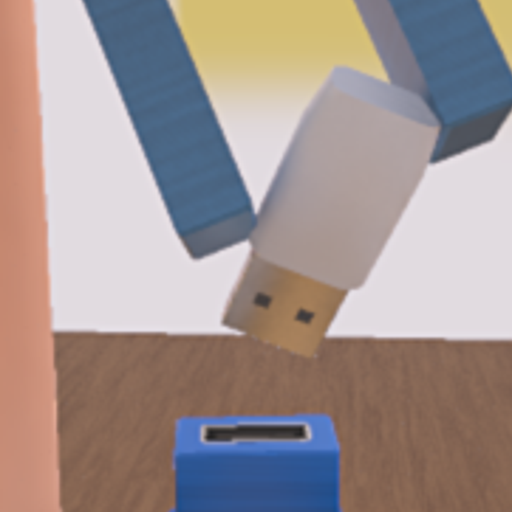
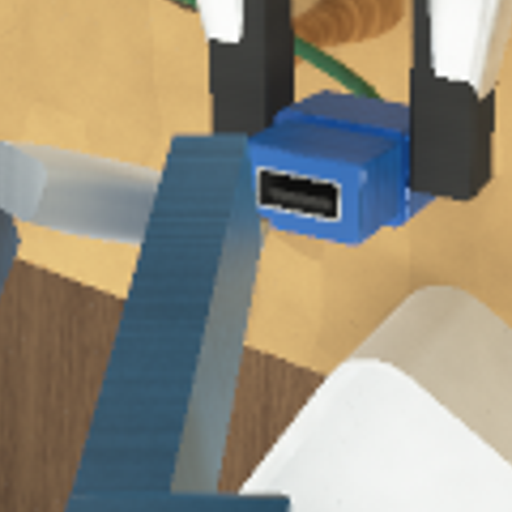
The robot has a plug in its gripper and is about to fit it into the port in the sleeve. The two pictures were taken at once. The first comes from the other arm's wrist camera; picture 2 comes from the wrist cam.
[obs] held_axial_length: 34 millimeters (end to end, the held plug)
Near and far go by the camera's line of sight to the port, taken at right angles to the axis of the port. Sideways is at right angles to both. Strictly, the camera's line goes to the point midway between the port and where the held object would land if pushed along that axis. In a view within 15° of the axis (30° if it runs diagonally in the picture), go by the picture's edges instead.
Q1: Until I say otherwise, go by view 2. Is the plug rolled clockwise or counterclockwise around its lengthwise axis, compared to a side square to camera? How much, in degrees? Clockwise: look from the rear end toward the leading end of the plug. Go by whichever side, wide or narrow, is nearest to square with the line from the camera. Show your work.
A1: Across its leading end, its midline runs from (234, 238) to (245, 206)
Square to the camera, that would run from (236, 239) to (243, 206)
So it's rolled about 11° clockwise
So: Clockwise, 11°
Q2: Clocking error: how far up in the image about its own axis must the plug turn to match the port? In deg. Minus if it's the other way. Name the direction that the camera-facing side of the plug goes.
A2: 5
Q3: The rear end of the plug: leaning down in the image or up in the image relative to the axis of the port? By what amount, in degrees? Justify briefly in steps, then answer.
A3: Leading end at (240, 222)
30 mm back along its center line: (45, 186)
If it were straight, that would be at (102, 307)
The difference has a component of 134.8 px up in the image
At about 8.82 px/mm, that's 134.8 / 8.82 = 15.3 mm
Its rear end leans asin(15.3 / 30) = 31° that way, so its leading end points down in the image
So: Up, 31°
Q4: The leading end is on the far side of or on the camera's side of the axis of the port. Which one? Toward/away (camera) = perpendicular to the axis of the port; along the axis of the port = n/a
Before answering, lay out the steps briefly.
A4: View 2: leading end at (240, 222), port at (297, 194)
View 1: leading end at (267, 332), port at (255, 433)
Let g be the gap along the axis, d the offset away from view 2's camera, and s the offset downward in view 2
s ≈ -0.8 mm
In view 2 it looks 8.4 mm out along the axis: 0.56 g + 0.83 d = 8.4
In view 1 it looks 12.1 mm out along the axis: 0.93 g + 0.24 d + 0.28 s = 12.1
Solving: g = 12.9 mm, d = 1.4 mm
So: Far side
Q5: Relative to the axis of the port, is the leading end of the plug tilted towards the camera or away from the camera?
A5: Towards
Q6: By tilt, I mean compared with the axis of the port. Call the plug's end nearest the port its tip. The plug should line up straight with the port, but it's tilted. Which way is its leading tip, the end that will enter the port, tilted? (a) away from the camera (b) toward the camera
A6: b
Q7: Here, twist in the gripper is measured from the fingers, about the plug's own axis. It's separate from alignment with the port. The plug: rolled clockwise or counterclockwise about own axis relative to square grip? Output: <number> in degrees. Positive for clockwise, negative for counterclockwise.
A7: 24
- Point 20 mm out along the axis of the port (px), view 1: (253, 276)
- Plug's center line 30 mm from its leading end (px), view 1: (370, 129)
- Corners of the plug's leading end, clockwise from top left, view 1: (224, 304), (314, 338), (312, 360), (219, 325)
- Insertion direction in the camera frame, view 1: [0.02, 0.98, 0.21]
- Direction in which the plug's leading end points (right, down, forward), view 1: [-0.34, 0.77, 0.54]
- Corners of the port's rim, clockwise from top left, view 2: (258, 169), (338, 185), (337, 219), (258, 203)
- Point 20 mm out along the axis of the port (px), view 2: (222, 241)
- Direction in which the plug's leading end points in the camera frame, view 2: [0.61, 0.18, 0.77]
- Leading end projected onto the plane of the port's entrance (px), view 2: (287, 193)
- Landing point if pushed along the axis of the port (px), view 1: (268, 432)
